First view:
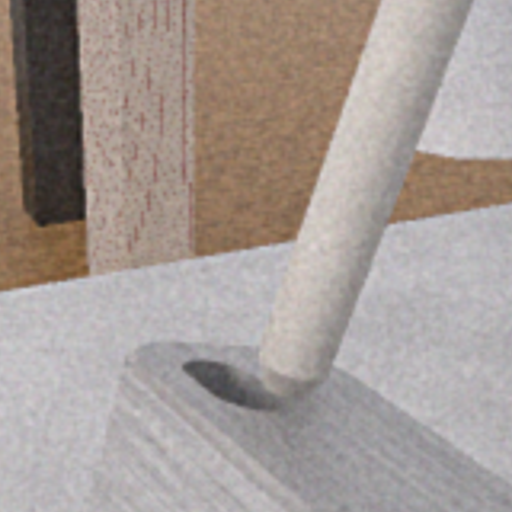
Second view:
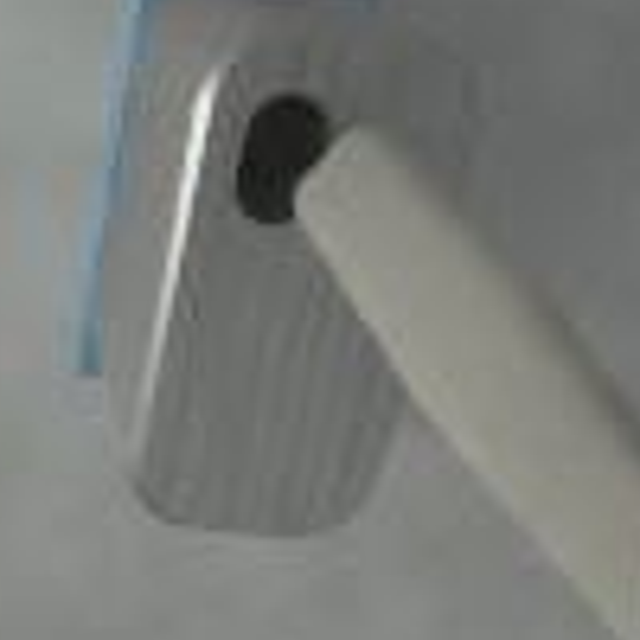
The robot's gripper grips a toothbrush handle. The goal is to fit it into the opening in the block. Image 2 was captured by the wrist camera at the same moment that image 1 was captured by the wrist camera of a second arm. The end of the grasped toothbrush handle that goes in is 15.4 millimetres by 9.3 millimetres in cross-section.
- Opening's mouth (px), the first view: (233, 384)
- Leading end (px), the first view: (284, 385)
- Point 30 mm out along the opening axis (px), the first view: (303, 157)
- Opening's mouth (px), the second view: (282, 160)
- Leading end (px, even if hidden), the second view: (341, 170)
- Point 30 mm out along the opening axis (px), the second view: (337, 224)
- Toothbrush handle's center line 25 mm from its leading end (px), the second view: (391, 234)
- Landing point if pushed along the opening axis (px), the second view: (340, 169)
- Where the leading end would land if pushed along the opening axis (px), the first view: (283, 387)

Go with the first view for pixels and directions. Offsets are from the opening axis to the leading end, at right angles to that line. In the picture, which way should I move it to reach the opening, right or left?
left

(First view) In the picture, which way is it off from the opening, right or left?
right

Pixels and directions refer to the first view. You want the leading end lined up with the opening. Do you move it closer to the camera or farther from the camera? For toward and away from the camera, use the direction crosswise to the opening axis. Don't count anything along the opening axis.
Closer

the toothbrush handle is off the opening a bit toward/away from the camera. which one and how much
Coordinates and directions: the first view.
away, 5 mm

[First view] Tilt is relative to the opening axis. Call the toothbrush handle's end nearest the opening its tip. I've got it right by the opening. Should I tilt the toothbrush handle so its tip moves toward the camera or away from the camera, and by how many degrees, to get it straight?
Tip toward the camera, 2°

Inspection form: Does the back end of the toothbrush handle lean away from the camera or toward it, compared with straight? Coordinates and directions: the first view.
The back end leans 2° toward the camera.

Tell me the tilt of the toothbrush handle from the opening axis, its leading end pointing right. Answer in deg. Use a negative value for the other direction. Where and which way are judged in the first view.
-2

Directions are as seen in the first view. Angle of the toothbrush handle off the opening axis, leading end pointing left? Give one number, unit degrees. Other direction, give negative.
2

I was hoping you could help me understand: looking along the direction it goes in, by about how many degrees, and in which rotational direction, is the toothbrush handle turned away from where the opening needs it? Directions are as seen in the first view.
33° clockwise

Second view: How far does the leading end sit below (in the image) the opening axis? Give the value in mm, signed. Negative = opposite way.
1
